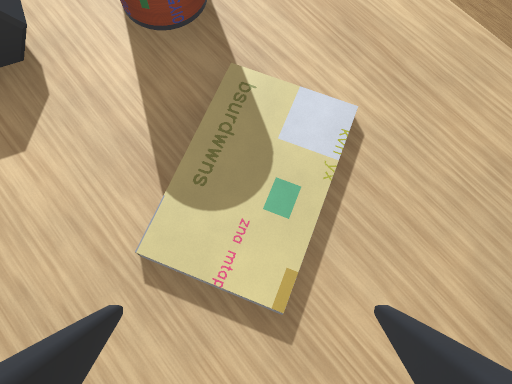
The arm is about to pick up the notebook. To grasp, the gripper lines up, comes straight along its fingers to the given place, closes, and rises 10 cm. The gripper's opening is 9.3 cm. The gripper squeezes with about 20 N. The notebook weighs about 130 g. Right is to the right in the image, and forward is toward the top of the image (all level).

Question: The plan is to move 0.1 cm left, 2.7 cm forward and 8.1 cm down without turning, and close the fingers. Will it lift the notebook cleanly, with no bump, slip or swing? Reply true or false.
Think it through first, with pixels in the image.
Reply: Open fingertips: (167, 272) and (328, 272)
Their height above the table: 0.8 cm
Way in: clear.
The fingers overlap it by 0.6 cm from their tips.
They meet a corner or a slope.
That's too steep for friction to hold.
Answer: false
